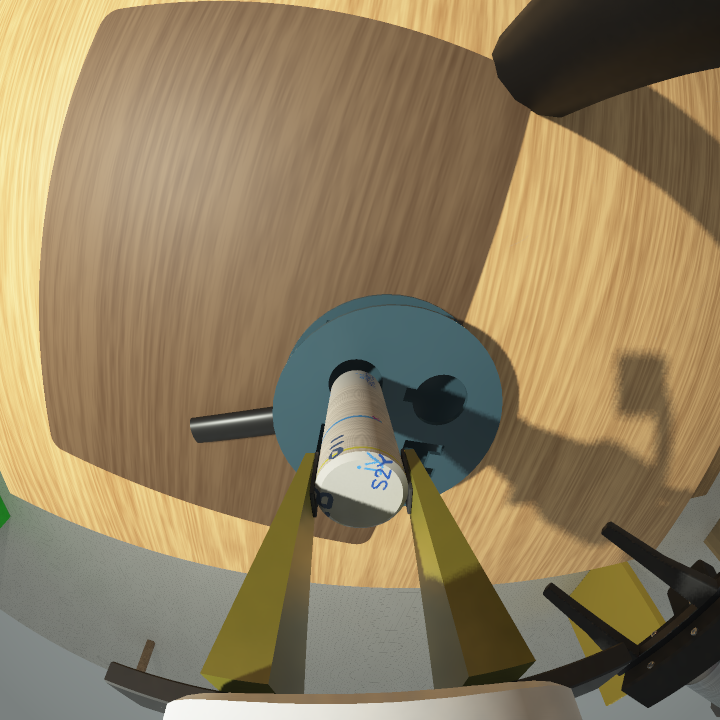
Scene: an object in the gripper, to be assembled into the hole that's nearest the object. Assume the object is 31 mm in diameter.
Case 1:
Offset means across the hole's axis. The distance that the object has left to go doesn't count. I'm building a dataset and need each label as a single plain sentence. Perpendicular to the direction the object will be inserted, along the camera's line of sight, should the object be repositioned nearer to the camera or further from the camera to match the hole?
It should be repositioned nearer to the camera.

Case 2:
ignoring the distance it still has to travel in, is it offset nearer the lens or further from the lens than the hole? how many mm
further from the lens, 4.4 mm

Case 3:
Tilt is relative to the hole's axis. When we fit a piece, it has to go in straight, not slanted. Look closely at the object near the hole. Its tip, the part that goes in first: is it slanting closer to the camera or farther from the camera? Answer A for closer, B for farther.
B

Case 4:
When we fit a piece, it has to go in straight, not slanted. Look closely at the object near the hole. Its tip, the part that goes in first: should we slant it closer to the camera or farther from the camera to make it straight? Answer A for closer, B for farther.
A
